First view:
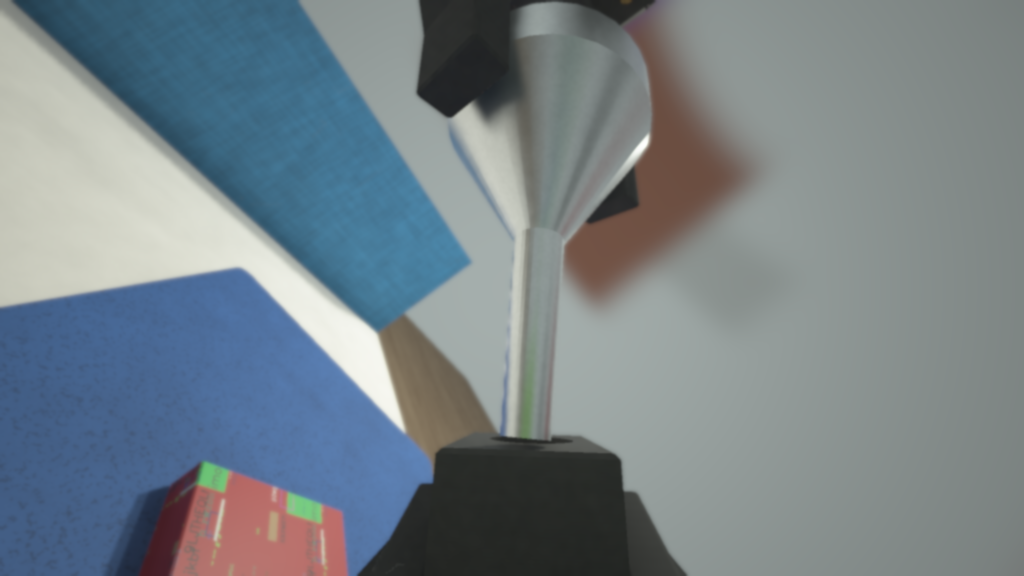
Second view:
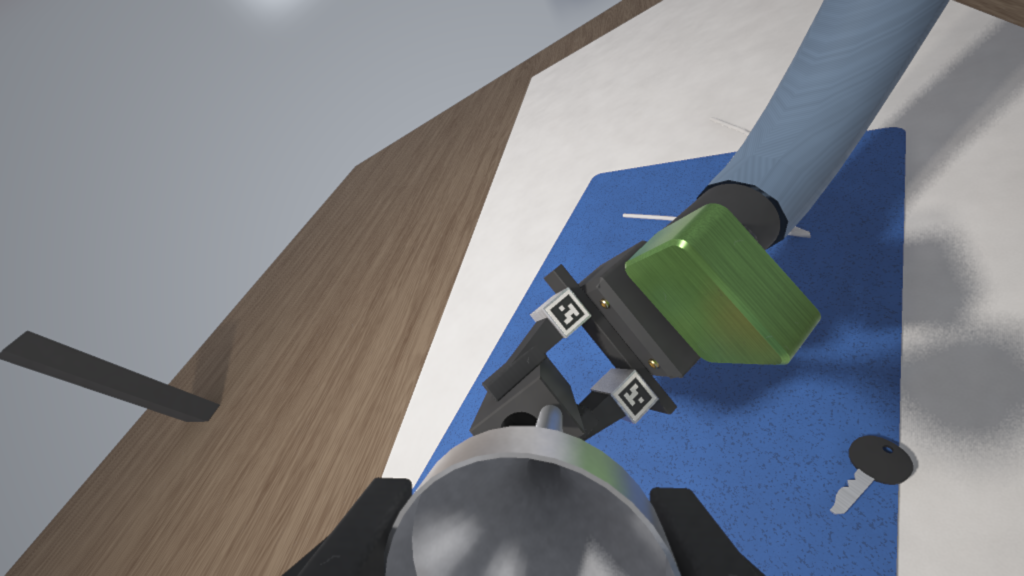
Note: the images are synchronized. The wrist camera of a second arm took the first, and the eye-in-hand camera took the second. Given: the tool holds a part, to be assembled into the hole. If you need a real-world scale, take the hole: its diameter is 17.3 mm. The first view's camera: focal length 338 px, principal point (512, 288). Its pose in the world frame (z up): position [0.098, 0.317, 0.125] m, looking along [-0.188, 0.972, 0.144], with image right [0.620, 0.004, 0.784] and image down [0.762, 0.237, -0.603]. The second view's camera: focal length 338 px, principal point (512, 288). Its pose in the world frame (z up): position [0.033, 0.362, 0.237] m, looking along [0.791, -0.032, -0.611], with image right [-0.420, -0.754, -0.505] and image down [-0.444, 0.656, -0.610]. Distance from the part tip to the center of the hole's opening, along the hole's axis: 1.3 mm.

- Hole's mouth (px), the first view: (531, 439)
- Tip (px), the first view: (525, 437)
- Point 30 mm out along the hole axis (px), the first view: (532, 301)
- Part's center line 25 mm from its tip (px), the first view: (534, 301)
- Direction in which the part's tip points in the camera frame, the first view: [-0.09, 0.92, -0.39]
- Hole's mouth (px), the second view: (521, 433)
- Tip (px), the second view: (550, 416)
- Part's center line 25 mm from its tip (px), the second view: (546, 447)
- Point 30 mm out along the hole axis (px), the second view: (516, 477)
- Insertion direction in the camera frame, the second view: [0.08, -0.02, 1.00]
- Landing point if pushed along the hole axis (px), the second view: (550, 414)
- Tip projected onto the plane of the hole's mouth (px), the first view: (525, 446)
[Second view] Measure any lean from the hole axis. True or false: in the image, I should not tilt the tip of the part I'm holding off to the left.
False
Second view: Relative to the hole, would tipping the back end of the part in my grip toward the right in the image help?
Yes
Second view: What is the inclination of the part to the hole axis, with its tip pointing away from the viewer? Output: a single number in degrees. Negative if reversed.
0
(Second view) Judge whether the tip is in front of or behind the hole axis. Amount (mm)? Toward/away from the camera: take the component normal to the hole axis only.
8 mm in front
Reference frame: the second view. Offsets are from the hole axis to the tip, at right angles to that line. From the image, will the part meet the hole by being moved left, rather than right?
Yes
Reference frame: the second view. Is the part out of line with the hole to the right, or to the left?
right
